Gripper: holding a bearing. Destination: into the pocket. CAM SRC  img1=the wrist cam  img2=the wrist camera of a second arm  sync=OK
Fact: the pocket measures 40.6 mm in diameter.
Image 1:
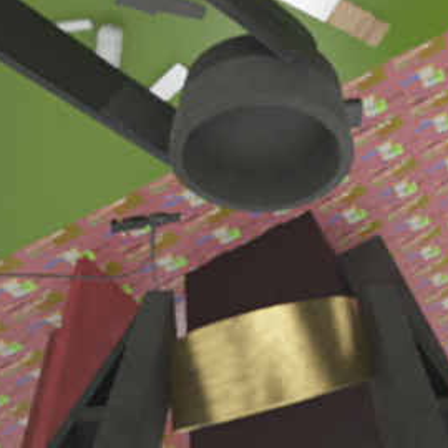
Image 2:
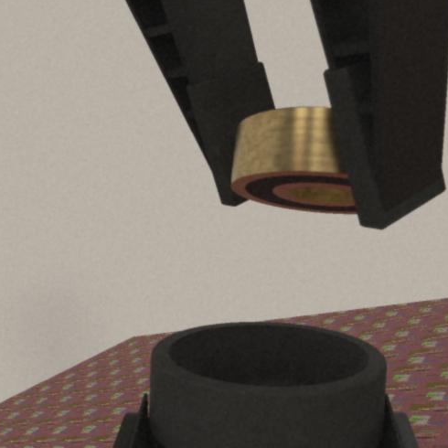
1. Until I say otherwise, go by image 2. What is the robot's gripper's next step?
Swing the bearing's tail end 2° left and 16° towards the camera, pivoting on its leading end. Move the bearing 10.1 mm left and 9.2 mm towards the camera. Then push it straight in.
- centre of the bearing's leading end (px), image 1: (265, 325)
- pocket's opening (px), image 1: (261, 161)
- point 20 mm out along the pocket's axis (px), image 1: (261, 238)
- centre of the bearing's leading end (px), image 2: (323, 195)
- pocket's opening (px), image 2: (268, 351)
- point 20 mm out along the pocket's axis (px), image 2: (272, 253)
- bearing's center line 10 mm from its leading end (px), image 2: (326, 150)
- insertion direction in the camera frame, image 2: [-0.04, 1.00, 0.05]
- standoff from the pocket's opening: 31.6 mm
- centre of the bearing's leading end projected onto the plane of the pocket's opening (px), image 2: (317, 341)
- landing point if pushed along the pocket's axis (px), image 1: (264, 193)
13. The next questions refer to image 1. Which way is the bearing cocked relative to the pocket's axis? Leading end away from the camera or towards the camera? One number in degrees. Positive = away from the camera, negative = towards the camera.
-12
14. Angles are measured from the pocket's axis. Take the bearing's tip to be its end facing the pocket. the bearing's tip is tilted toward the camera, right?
yes
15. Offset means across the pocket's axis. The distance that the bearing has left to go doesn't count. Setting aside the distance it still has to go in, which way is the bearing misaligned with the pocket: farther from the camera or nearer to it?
Farther
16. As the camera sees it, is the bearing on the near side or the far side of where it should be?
the far side
